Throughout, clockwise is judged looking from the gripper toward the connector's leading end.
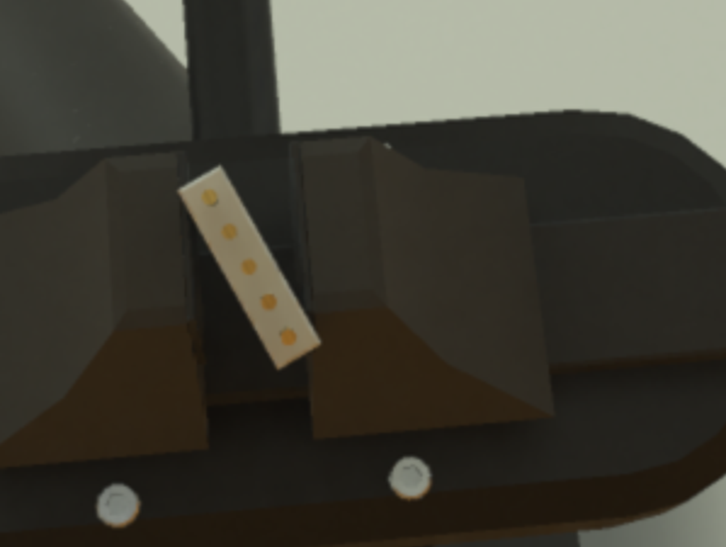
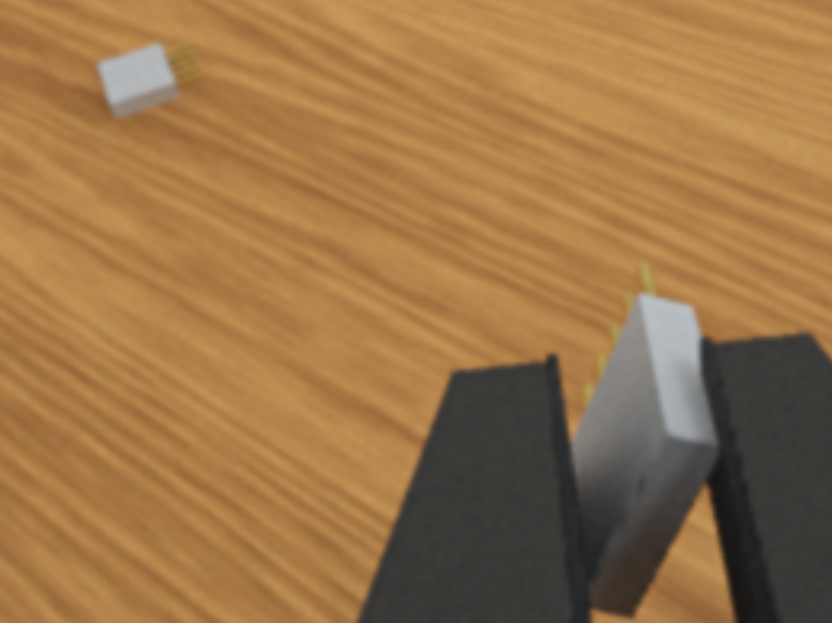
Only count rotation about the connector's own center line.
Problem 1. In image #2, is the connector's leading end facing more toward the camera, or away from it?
Away

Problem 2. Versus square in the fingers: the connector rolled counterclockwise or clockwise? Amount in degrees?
Clockwise, 25°
